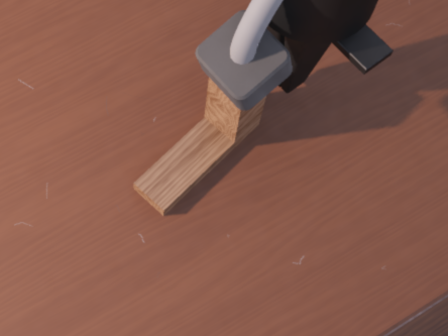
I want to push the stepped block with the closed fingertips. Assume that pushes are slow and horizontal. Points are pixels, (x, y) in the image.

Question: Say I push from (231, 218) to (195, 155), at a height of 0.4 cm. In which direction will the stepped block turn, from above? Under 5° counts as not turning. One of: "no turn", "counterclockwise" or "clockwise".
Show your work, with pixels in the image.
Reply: In the image, it goes mostly up.
The center of mass is at (221, 119). Projected to the push's height, it's at (218, 133).
The push's line passes left of the center of mass.
Pushing up, left of the center of mass, turns it clockwise.
Answer: clockwise
